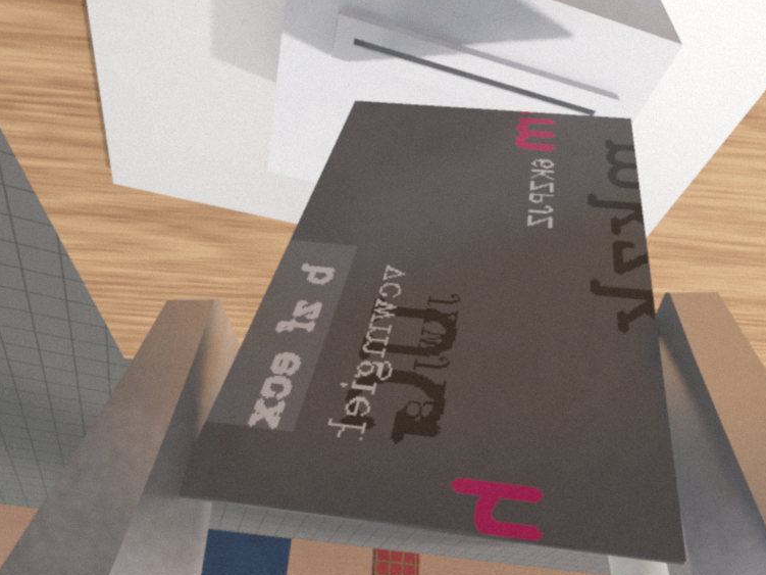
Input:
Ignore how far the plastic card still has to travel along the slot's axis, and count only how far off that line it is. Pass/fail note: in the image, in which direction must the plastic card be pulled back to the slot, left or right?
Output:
Left

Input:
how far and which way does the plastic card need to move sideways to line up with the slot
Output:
1.4 mm left

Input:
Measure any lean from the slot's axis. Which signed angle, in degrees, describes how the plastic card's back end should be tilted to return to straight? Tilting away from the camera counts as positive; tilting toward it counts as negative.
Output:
+5°

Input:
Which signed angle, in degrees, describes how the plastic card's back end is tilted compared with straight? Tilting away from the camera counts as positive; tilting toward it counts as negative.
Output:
-5°

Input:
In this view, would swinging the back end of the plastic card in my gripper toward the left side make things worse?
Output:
Yes

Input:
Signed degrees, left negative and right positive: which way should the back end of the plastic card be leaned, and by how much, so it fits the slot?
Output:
+8°

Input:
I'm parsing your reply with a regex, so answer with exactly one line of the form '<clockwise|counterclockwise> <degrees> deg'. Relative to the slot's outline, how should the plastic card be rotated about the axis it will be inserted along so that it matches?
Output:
clockwise 18 deg

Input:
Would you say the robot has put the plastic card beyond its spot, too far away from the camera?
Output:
No

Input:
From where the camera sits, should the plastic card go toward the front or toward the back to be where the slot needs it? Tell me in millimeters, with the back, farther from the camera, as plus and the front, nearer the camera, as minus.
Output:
+1.6 mm
